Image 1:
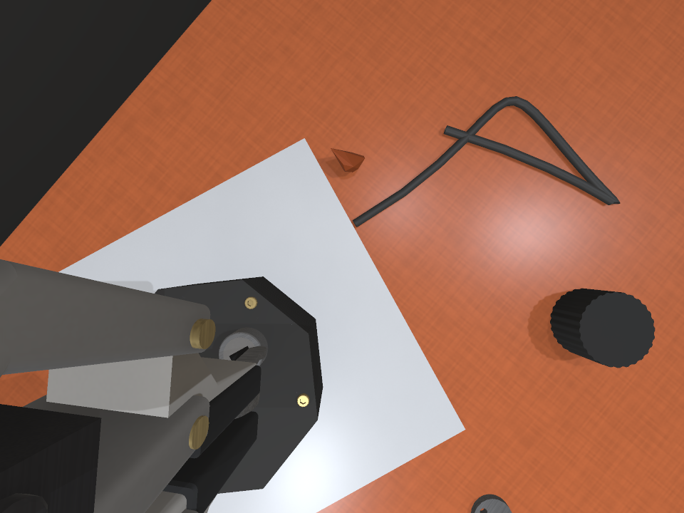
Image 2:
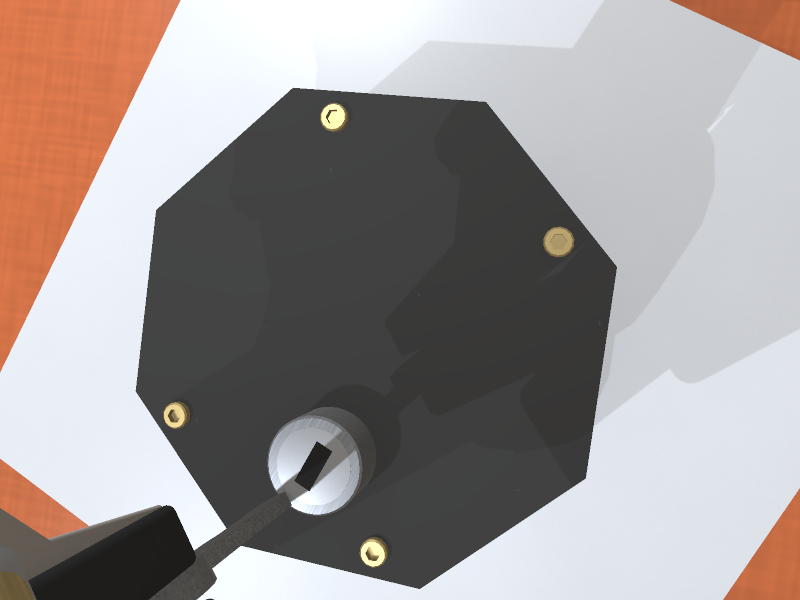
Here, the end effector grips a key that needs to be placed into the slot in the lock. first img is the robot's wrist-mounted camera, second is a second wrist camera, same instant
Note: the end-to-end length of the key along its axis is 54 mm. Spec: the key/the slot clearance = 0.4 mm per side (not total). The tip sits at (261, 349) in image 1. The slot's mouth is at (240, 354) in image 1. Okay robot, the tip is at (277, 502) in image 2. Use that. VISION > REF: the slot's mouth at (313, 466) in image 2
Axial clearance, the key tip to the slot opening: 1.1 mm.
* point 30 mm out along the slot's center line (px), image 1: (207, 383)
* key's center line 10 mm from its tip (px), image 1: (254, 356)
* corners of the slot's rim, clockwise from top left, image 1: (229, 356), (247, 345), (251, 353), (232, 363)
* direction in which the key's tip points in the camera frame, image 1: [0.01, 0.03, 1.00]
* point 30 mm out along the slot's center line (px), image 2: (232, 523)
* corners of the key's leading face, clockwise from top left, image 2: (269, 499), (279, 493), (286, 506), (275, 512)
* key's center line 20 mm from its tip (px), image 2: (222, 543)
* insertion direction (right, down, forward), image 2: [0.24, -0.02, 0.97]
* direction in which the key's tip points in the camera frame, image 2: [0.24, -0.02, 0.97]
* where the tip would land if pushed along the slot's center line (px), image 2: (280, 500)
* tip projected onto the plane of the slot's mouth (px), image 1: (262, 348)
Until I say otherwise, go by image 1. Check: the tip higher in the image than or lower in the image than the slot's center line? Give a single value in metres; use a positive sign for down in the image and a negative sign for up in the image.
-0.002
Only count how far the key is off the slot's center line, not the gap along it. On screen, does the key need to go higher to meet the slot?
No
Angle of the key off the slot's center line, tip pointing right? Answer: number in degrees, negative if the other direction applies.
0.0
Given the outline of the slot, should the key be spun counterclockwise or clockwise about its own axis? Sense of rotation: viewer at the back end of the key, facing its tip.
counterclockwise
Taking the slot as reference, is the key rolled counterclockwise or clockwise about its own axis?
clockwise
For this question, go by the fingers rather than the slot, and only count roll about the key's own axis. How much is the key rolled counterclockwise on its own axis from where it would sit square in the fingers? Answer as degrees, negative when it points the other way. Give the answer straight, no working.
2.0
